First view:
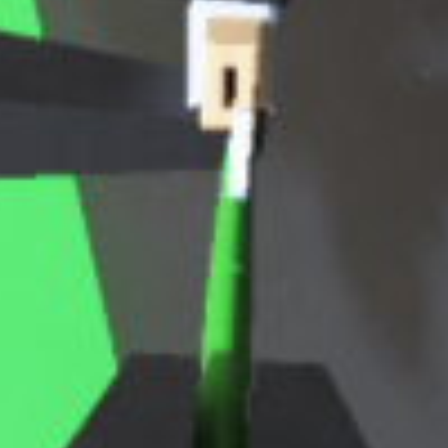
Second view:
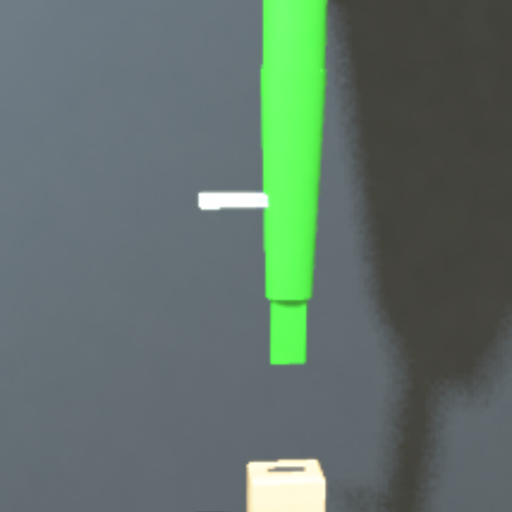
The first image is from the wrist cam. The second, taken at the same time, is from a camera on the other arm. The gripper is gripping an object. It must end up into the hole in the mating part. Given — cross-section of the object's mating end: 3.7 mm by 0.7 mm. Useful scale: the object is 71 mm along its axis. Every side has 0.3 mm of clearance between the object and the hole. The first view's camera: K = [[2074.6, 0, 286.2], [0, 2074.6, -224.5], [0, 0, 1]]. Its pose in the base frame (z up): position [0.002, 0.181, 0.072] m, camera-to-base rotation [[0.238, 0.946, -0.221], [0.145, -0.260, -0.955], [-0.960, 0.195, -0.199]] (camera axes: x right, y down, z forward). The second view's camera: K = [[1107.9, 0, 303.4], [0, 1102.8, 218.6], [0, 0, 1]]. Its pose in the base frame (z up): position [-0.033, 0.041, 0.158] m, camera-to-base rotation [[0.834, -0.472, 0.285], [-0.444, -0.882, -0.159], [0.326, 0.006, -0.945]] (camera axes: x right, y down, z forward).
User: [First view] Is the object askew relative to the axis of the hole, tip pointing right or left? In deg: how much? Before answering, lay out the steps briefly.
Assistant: Tip at [239, 139]
30 mm back along its center line: [229, 303]
If it were straight, that would be at [228, 305]
The difference has a component of 1.5 px right
At about 14.74 px/mm, that's 1.5 / 14.74 = 0.1 mm
Its tail end leans asin(0.1 / 30) = 0° that way
Answer: 0°

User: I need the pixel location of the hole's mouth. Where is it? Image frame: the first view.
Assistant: [229, 87]

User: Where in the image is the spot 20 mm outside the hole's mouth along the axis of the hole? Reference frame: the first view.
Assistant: [221, 177]

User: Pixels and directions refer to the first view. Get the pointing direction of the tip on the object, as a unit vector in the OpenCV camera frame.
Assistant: [0.00, -0.20, 0.98]

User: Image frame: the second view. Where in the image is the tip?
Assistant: [287, 362]

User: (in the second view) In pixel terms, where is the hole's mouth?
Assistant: [286, 469]

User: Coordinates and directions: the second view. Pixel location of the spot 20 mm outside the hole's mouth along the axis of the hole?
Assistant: [291, 291]

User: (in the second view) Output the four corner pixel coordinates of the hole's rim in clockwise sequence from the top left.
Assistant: [265, 467], [305, 466], [306, 471], [267, 473]

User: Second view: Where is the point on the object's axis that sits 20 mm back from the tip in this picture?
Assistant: [291, 176]

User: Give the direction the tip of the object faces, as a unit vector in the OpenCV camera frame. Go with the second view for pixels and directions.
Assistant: [-0.02, 0.97, 0.24]

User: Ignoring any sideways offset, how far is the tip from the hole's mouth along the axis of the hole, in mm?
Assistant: 11.8 mm

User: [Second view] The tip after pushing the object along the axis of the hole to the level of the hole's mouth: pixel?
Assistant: [285, 464]

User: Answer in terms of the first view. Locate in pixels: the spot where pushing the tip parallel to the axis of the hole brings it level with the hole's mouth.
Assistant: [242, 88]

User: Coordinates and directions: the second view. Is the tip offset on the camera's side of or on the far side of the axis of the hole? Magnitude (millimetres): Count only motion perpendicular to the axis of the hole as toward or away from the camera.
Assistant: 1.2 mm to the far side

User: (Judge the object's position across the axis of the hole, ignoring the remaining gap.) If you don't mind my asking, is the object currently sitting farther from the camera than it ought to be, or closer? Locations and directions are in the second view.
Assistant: farther
